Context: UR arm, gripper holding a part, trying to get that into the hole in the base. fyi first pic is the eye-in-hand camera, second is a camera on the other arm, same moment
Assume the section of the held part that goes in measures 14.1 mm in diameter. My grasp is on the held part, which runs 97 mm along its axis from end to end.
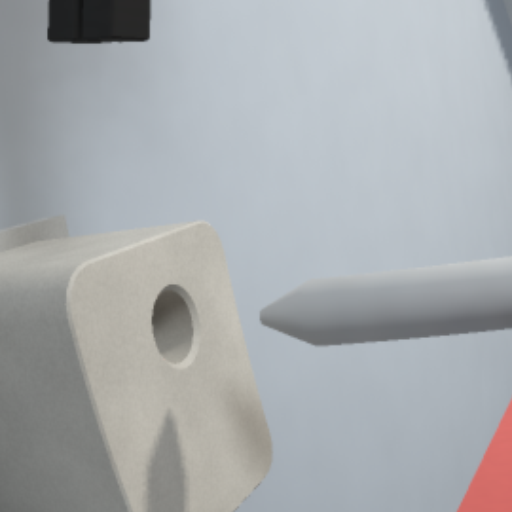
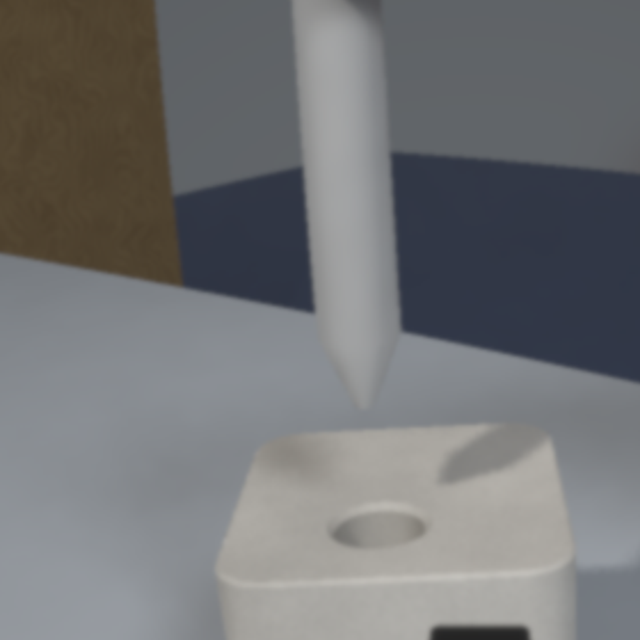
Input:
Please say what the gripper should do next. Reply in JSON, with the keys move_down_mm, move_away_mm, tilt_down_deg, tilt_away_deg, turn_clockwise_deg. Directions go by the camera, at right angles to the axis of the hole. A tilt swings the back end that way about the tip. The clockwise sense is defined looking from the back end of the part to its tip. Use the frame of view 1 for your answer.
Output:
{"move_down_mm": 0.8, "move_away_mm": -0.6, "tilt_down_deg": 0, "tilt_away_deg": 0, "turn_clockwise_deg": 0}
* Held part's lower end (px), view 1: [263, 317]
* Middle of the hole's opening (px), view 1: [177, 326]
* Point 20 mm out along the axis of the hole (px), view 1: [250, 321]
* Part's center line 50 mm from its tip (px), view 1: [484, 295]
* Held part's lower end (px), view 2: [364, 405]
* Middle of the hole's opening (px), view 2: [379, 524]
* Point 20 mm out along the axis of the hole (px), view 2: [370, 421]
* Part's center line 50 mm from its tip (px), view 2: [343, 115]
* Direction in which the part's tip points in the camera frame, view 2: [0.04, 0.91, 0.41]
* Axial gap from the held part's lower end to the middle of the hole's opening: 23.2 mm
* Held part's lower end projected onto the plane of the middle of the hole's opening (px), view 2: [374, 526]
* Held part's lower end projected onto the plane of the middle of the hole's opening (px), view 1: [178, 323]
